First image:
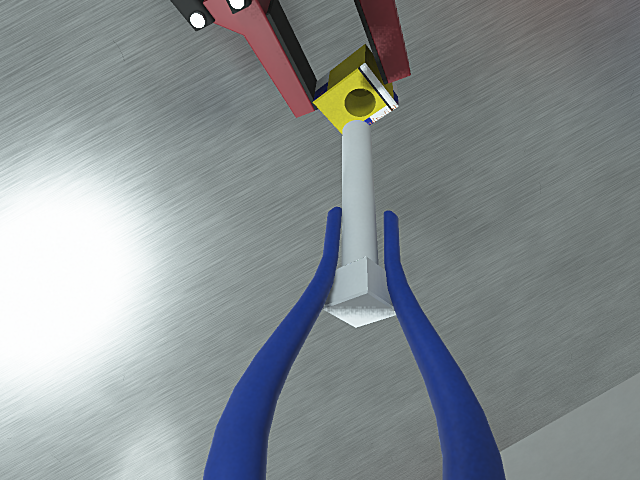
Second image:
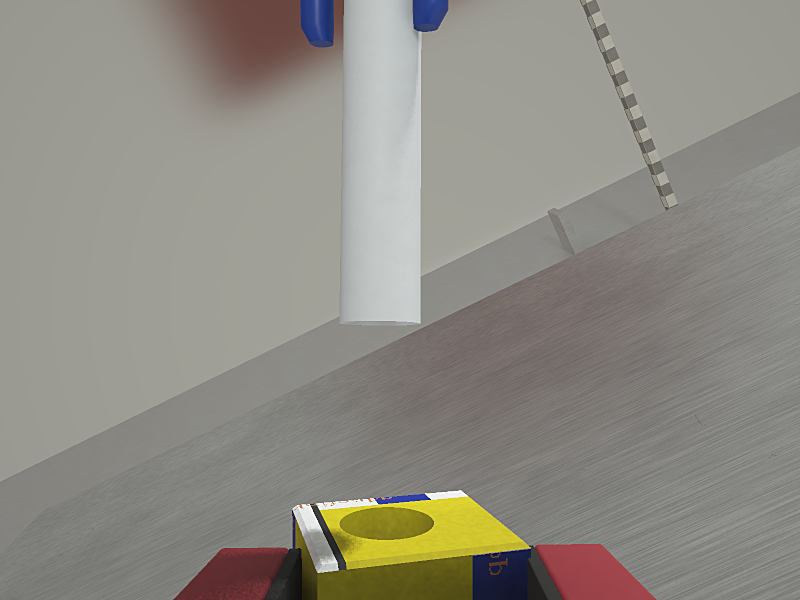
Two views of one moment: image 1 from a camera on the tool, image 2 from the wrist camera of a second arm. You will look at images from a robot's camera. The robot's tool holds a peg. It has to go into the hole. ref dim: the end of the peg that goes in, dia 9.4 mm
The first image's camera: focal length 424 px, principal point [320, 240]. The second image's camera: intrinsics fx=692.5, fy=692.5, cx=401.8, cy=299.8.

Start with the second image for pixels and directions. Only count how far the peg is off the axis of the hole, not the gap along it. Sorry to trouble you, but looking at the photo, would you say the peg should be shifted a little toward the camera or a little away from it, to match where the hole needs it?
away

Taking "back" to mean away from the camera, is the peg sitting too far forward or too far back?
too far forward

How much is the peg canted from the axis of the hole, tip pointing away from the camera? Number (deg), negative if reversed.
-7

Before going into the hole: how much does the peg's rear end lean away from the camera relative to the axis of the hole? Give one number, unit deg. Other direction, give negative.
7

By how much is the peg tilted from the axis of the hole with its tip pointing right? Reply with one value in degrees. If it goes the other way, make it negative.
-1
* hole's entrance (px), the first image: [360, 103]
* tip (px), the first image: [356, 131]
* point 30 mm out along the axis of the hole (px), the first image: [358, 151]
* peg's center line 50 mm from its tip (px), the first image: [359, 260]
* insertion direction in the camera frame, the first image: [0.08, -0.74, 0.67]
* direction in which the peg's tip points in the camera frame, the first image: [0.03, -0.81, 0.59]
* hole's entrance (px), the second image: [386, 522]
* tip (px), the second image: [379, 323]
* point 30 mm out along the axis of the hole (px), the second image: [386, 277]
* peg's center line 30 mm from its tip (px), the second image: [382, 73]
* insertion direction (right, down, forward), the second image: [0.00, 1.00, 0.03]
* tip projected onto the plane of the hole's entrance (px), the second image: [380, 534]
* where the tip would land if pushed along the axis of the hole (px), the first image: [358, 93]
